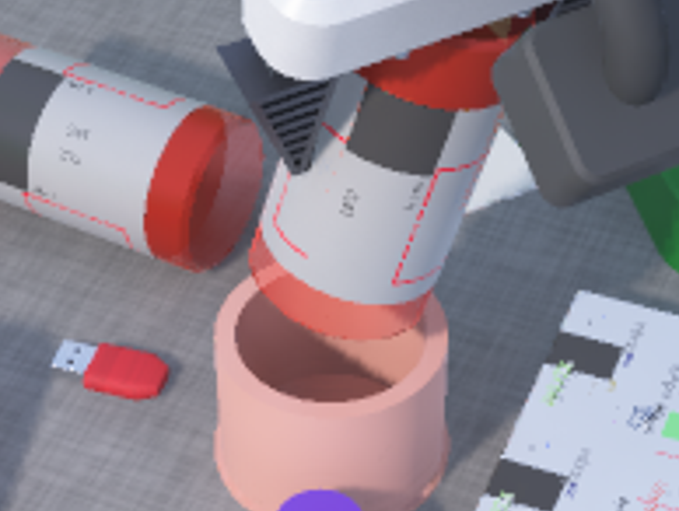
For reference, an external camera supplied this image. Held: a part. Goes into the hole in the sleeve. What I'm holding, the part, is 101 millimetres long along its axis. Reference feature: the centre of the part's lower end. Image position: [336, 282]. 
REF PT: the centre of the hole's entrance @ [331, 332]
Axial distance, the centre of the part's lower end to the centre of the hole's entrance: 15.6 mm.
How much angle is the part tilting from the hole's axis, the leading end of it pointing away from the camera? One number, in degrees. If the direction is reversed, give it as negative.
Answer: -5

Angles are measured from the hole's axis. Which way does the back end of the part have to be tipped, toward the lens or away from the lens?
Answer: Toward the lens

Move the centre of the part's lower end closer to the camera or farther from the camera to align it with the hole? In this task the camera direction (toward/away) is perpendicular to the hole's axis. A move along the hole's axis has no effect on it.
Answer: Closer

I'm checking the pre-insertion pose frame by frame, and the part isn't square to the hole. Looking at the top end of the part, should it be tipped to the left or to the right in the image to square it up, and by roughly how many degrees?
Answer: To the left, about 16°

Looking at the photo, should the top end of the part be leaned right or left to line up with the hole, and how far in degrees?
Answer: Left, 16°

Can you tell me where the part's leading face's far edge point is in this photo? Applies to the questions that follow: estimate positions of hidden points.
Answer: [334, 230]

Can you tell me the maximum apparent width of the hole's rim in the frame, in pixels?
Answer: 193

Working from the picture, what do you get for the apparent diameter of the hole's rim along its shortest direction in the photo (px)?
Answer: 136

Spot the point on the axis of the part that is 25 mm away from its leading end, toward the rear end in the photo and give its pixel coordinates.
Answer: [361, 214]

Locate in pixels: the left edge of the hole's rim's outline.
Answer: [234, 333]

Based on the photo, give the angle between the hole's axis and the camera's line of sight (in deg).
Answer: 45

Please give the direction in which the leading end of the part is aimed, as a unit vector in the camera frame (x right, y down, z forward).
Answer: [-0.25, 0.69, 0.68]

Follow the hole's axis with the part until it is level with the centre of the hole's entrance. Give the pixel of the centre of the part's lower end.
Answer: [336, 322]

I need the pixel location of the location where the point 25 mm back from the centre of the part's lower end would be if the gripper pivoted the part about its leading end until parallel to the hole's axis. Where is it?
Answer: [335, 216]
